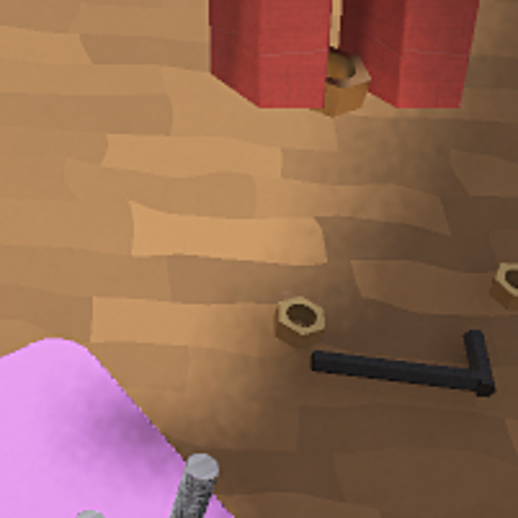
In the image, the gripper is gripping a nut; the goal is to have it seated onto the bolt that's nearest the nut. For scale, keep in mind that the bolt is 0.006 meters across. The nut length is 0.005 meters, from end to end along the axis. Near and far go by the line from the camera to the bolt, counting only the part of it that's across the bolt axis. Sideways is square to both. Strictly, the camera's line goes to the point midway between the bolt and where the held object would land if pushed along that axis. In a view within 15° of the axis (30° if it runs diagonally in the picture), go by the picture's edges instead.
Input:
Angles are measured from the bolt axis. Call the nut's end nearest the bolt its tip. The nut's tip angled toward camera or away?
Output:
toward
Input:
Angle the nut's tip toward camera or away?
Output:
away
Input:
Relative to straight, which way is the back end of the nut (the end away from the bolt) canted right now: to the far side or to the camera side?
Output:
Far side
